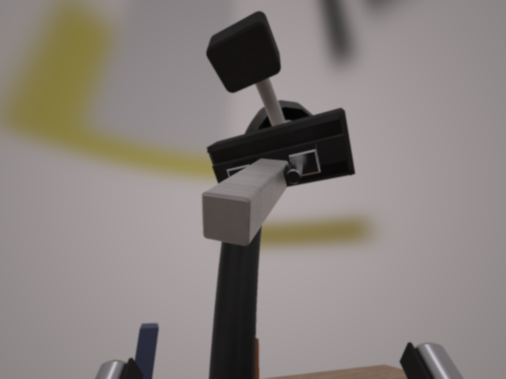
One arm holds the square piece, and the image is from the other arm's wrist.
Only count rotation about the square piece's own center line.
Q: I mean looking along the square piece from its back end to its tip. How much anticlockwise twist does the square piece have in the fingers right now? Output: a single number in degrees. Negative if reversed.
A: 17
